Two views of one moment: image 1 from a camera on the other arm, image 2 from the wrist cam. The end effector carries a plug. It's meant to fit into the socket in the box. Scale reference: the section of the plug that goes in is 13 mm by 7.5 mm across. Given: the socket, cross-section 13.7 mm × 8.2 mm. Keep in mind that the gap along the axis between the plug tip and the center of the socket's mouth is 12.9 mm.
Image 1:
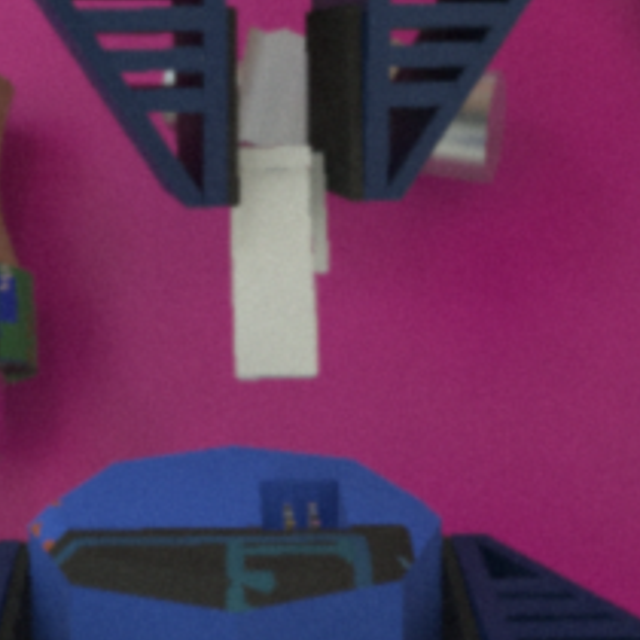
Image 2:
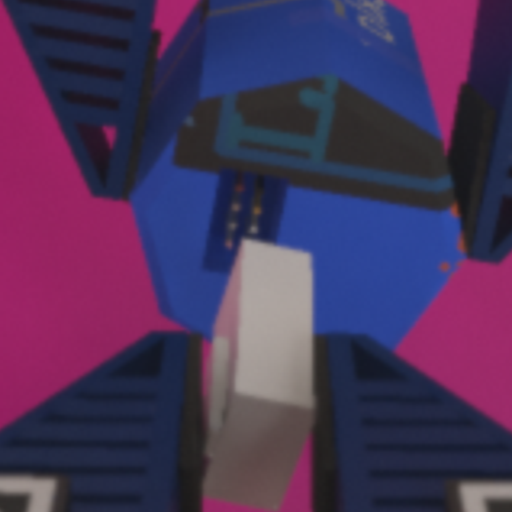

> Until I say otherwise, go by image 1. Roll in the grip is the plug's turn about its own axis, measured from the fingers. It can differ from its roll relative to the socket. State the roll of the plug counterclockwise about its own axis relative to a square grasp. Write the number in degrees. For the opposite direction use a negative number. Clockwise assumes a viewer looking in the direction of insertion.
-15
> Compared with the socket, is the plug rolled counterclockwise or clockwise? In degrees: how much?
4° clockwise
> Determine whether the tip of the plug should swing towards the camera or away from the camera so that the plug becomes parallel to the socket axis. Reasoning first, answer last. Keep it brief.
If it were straight, the plug would be seen about 76° from end-on
It's seen about 87° from end-on
Its rear end leans 87 - 76 = 11° away from the camera, so its tip points towards the camera
Answer: Away
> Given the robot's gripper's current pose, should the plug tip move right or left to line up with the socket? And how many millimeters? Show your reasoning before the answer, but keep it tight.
Tip at (279, 374), socket at (301, 503)
Gap along the axis ≈ 12.9 mm
Pushed straight in, it lands at (281, 503)
Its miss has a component of 20.5 px left
Scale that way ≈ 10.17 px/mm
Offset = 20.5 / 10.17 = 2.0 mm
Answer: 2.0 mm right
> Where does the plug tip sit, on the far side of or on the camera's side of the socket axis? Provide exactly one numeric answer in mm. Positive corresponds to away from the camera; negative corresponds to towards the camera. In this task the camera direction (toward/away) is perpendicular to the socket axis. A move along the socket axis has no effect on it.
-0.2
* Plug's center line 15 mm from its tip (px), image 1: (273, 221)
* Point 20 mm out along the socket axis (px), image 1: (298, 301)
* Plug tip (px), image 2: (261, 288)
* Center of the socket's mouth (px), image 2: (244, 225)
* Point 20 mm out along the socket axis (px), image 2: (242, 325)
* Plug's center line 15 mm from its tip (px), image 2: (258, 398)
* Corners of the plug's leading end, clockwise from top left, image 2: (243, 236), (311, 252), (279, 338), (214, 324)
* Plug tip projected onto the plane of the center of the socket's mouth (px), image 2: (261, 227)
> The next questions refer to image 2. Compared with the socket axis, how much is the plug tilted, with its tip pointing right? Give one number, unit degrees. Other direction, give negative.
1
